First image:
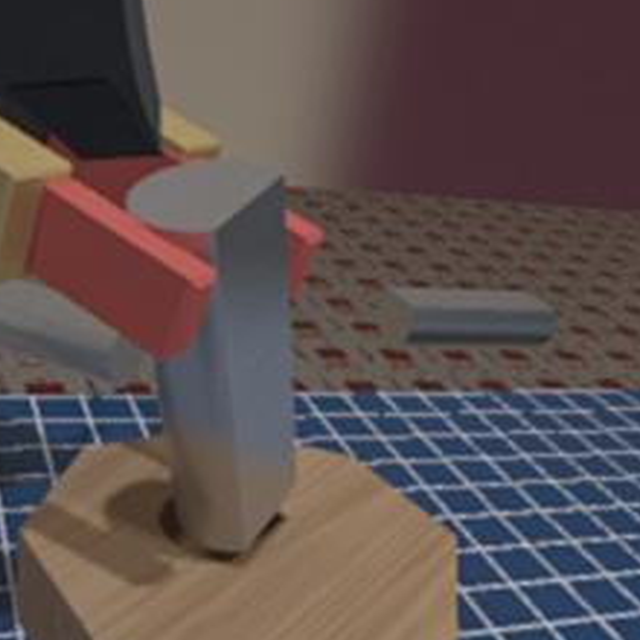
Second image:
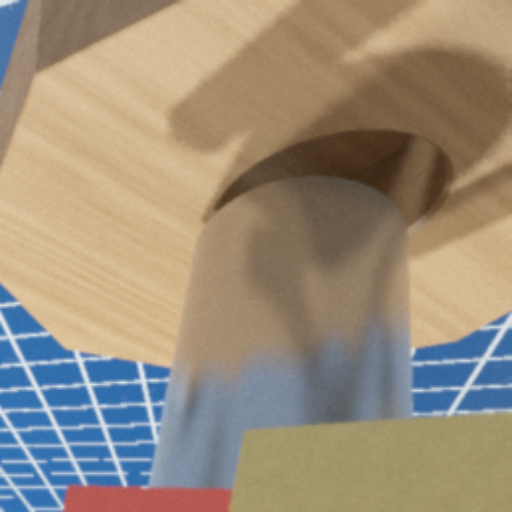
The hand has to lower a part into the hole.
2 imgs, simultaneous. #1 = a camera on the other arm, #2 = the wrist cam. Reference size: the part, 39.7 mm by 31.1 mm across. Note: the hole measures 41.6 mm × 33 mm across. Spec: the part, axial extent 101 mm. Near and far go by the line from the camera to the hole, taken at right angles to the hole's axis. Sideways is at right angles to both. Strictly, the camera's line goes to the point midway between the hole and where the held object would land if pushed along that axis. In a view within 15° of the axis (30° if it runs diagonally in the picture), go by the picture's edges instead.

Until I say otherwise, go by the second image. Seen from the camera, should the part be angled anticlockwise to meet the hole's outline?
No
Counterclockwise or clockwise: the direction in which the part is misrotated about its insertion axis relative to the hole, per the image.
counterclockwise
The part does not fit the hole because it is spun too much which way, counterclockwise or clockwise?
counterclockwise
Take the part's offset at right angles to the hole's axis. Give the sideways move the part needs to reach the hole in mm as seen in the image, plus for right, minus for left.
+5.9 mm
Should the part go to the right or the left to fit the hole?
It should go to the right.
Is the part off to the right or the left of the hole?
It's off to the left.
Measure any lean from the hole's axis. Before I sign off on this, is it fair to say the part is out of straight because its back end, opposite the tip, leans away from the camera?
No
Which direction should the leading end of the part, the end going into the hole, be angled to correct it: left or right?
left
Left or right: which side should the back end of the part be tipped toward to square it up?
Right
